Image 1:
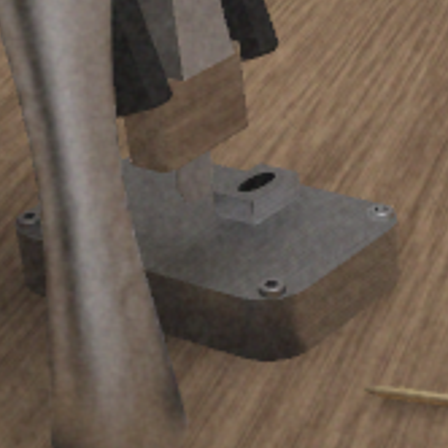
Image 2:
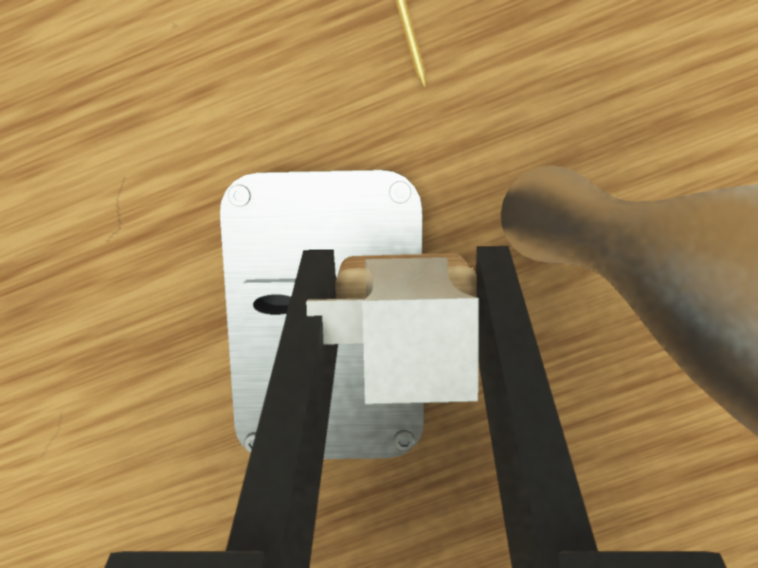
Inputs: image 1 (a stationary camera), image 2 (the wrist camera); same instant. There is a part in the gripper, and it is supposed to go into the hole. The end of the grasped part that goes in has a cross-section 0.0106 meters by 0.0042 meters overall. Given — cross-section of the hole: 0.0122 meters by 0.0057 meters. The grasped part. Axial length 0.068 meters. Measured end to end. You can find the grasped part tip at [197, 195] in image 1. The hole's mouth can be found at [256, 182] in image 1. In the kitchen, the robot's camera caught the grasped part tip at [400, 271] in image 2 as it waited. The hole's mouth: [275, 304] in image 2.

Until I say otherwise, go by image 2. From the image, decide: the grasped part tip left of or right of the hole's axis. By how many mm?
32.3 mm right
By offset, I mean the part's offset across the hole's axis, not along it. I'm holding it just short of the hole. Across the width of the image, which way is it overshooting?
To the right.
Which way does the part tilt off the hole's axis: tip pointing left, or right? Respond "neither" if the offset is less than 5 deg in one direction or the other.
neither
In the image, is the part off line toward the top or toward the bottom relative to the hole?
Toward the top
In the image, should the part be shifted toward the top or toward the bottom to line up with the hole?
Toward the bottom
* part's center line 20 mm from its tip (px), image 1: [185, 104]
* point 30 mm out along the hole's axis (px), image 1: [244, 54]
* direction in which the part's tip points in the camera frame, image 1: [0.04, 0.81, 0.59]
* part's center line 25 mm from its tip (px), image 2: [405, 291]
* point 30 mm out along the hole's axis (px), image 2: [252, 334]
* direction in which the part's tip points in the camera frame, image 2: [-0.01, -0.19, 0.98]
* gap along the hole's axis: 11.8 mm
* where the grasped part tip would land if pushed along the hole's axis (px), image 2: [399, 263]
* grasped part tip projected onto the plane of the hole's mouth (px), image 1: [203, 246]
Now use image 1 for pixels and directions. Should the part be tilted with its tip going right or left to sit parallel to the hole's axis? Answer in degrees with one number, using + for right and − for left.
-0.9
